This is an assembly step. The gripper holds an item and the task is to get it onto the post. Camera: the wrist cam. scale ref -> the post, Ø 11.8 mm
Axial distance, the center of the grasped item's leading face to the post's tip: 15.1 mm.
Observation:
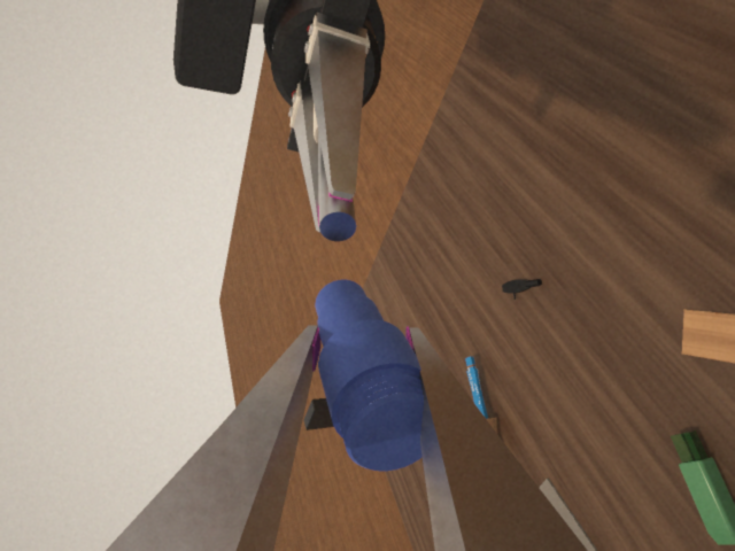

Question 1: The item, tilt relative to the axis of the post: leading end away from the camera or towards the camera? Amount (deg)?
15 degrees away
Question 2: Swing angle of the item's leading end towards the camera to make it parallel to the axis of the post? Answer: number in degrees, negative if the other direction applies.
15
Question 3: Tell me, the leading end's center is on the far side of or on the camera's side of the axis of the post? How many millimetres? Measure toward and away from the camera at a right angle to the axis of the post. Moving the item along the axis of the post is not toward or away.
18.7 mm to the far side
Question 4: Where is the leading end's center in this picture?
x=340, y=302
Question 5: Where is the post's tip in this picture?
x=337, y=227
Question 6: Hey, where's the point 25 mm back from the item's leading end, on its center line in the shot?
x=359, y=346
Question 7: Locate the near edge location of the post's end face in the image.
x=337, y=211
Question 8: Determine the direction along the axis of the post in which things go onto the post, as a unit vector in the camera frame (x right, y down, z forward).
[-0.08, -0.68, 0.73]
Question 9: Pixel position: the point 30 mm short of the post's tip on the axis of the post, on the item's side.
x=342, y=293
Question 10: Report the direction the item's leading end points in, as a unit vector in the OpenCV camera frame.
[-0.25, -0.45, 0.86]
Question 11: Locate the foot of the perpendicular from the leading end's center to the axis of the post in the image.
x=339, y=258
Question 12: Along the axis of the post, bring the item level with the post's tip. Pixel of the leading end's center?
x=338, y=270
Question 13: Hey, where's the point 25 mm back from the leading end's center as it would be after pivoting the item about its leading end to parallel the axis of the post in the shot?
x=344, y=365
